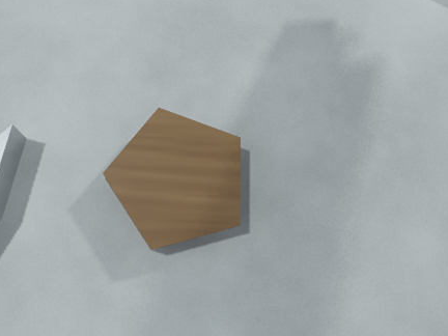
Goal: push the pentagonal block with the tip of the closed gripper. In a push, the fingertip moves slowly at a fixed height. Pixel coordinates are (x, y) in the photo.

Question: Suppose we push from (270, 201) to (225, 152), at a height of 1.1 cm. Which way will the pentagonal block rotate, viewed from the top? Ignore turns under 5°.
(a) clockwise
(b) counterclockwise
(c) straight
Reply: b
